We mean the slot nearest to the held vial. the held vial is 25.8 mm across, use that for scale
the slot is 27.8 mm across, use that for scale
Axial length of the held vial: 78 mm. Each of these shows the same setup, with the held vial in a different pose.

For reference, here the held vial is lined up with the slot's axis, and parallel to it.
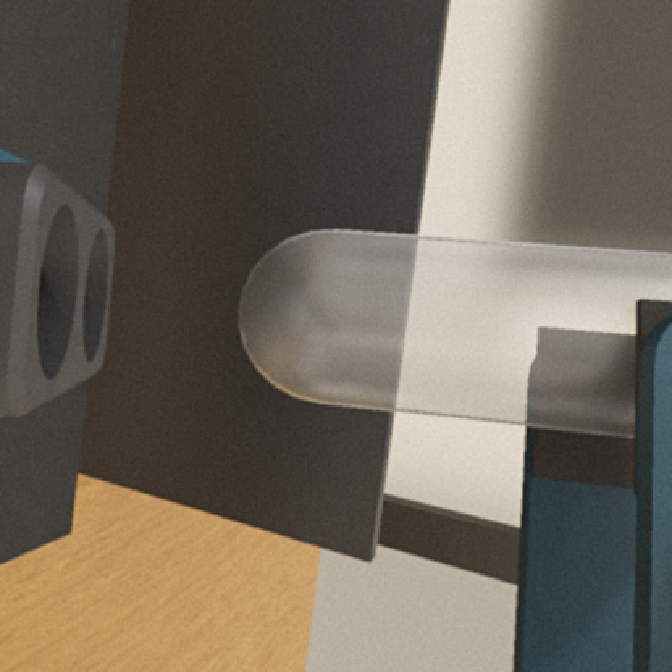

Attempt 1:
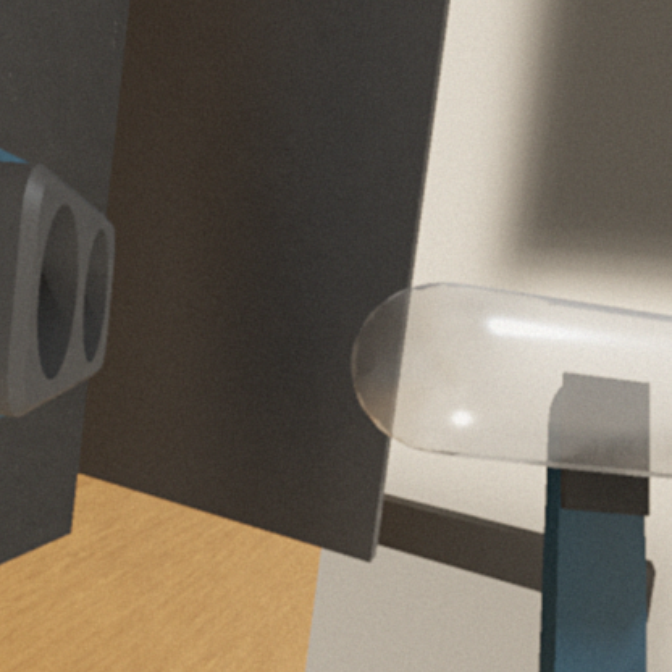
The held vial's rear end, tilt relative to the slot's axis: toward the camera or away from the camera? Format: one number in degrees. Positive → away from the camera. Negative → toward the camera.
+20.4
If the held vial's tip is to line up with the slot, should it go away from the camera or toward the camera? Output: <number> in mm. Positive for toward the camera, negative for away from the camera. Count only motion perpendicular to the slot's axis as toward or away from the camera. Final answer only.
-1.0
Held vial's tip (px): (366, 358)
